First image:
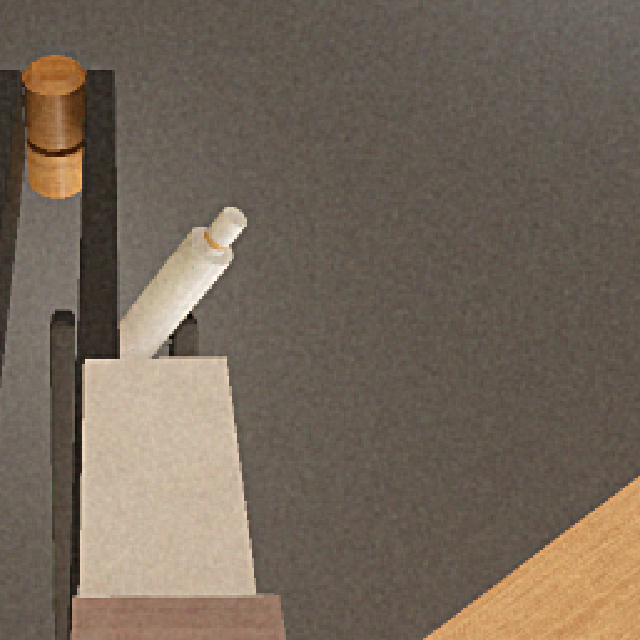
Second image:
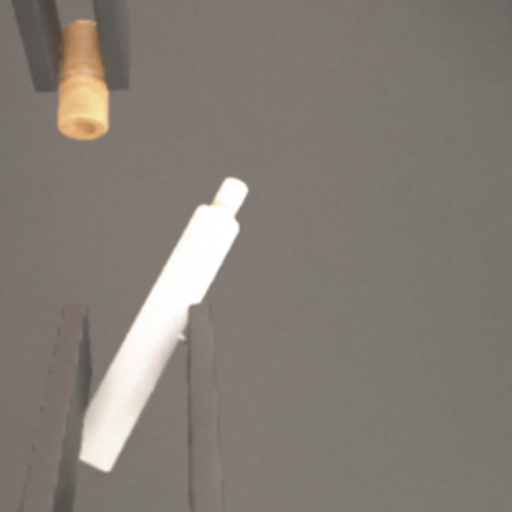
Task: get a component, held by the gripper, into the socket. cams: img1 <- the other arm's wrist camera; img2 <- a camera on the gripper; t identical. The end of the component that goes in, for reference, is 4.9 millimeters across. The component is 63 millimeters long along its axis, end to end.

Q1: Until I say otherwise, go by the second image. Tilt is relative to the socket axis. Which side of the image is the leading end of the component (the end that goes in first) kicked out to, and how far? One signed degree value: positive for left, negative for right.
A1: -28°

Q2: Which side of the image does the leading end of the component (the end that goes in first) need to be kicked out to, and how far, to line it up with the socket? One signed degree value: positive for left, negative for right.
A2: 28°

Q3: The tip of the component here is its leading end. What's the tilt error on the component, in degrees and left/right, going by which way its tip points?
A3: 28° right

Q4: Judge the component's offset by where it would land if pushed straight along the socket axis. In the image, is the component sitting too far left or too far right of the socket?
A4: Right

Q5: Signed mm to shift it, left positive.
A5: 31.5 mm

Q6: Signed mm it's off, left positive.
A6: -31.5 mm

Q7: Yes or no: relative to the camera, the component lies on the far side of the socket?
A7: Yes
